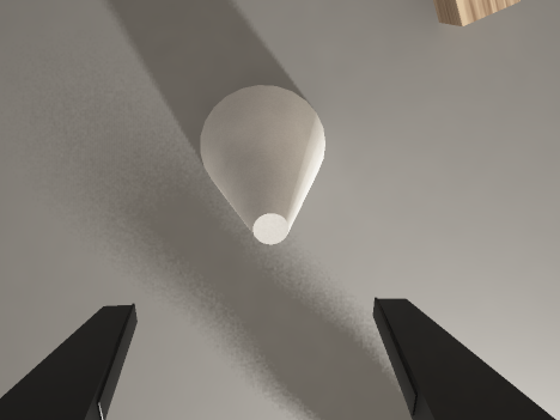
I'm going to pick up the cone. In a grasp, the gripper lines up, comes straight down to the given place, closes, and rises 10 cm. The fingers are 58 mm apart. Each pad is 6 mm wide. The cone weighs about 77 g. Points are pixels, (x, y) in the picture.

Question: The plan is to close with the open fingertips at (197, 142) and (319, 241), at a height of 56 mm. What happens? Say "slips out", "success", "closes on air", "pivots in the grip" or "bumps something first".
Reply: success
